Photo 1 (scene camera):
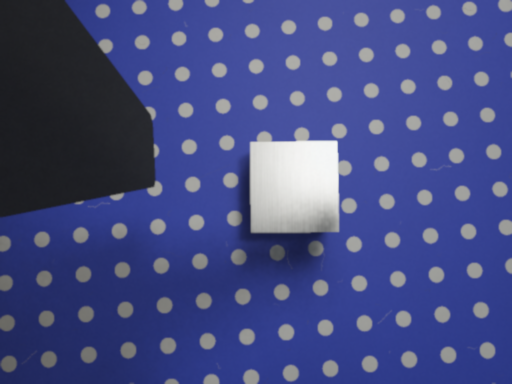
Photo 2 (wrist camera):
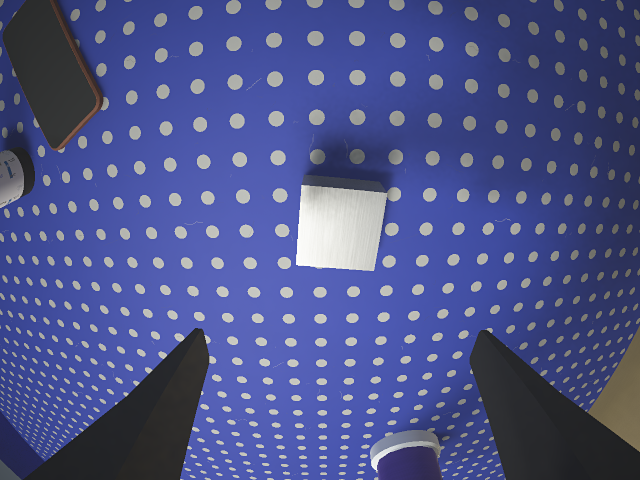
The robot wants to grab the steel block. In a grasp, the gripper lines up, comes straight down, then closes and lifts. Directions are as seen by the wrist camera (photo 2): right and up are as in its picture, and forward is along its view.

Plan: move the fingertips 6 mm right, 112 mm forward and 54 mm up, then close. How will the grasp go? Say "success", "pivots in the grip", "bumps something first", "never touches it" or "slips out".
success

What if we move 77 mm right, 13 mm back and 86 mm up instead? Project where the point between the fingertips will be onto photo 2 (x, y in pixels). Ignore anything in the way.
[545, 115]

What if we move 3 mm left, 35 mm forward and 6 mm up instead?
[332, 313]
